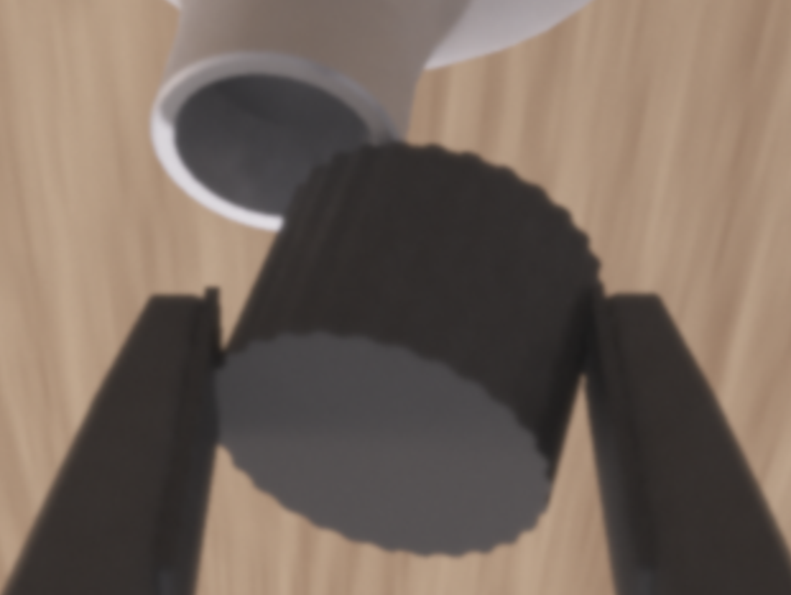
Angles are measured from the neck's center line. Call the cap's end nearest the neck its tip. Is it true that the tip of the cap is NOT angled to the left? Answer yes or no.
yes

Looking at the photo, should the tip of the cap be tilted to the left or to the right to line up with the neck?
To the left.

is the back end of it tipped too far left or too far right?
left

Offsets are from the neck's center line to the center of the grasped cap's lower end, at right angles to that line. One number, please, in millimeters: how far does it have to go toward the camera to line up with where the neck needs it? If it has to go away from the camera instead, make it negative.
+6.3 mm

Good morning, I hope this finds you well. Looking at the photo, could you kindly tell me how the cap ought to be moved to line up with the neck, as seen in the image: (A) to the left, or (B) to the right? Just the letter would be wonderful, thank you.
A
